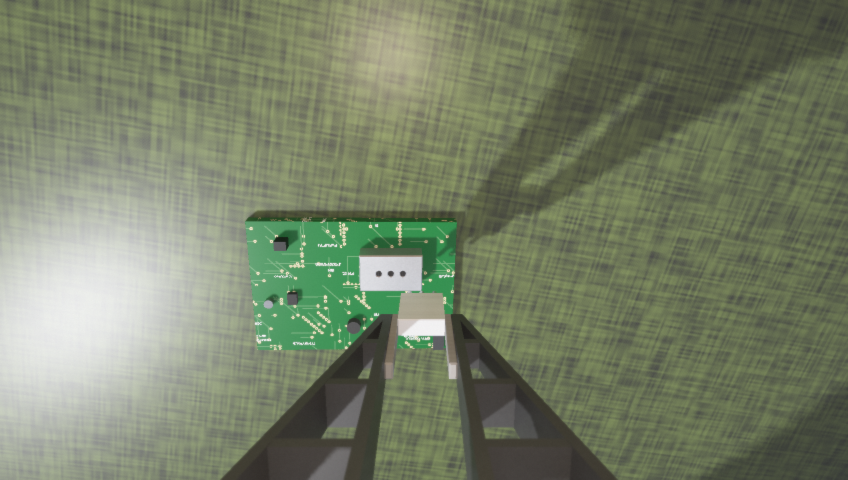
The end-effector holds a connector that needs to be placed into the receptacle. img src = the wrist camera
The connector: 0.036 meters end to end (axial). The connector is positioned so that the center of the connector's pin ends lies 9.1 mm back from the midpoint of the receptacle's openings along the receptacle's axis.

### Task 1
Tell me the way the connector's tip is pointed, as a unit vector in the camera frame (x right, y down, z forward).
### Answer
[0.00, -0.23, 0.97]

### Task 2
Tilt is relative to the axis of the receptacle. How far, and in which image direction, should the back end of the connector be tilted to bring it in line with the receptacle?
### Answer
3° to the right

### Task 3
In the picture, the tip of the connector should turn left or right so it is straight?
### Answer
left

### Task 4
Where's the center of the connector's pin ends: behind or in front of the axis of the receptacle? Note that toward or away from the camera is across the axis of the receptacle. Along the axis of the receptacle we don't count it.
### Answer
behind

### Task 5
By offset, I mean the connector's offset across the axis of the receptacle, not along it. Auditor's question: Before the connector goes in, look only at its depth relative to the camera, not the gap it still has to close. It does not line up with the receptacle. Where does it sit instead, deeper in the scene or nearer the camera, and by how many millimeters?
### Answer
Deeper in the scene, 5.5 mm

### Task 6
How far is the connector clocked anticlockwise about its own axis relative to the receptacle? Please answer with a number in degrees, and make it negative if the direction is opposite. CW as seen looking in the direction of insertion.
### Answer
1

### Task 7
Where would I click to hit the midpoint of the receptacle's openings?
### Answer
[390, 273]

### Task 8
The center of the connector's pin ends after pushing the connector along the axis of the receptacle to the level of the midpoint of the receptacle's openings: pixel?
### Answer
[420, 283]

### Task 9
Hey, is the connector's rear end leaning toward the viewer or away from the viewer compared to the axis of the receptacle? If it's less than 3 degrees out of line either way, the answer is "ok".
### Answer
toward

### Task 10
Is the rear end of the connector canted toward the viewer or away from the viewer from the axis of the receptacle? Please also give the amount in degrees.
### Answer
7 degrees toward

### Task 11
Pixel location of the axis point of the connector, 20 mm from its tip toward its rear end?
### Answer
[421, 310]
